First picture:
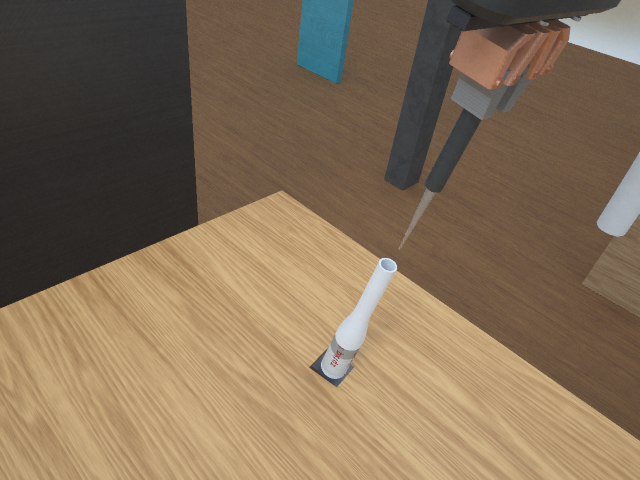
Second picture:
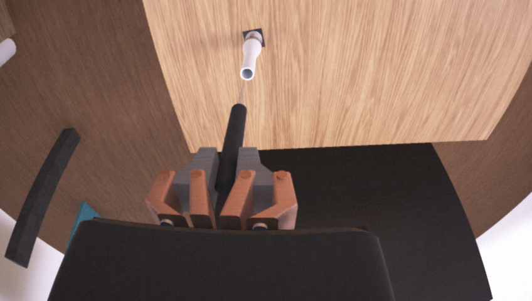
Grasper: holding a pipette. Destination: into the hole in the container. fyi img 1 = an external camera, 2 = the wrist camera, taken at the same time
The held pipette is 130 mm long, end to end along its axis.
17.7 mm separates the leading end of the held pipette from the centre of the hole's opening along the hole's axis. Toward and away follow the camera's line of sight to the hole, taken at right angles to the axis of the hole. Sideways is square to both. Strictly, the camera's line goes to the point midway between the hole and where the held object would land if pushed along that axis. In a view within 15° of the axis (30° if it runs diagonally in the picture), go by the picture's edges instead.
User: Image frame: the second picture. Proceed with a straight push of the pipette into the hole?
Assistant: Yes. It's lined up and straight, so guide it straight in.
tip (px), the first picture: (399, 249)
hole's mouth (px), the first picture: (388, 265)
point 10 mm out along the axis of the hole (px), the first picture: (393, 255)
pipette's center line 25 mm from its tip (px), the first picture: (413, 223)
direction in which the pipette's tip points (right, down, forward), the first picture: [-0.25, 0.68, 0.69]
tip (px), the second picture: (244, 79)
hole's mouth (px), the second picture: (247, 73)
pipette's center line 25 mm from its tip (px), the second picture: (242, 91)
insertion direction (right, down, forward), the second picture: [0.00, -0.63, 0.77]
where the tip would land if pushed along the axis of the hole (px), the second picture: (246, 72)
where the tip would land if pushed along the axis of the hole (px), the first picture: (390, 265)
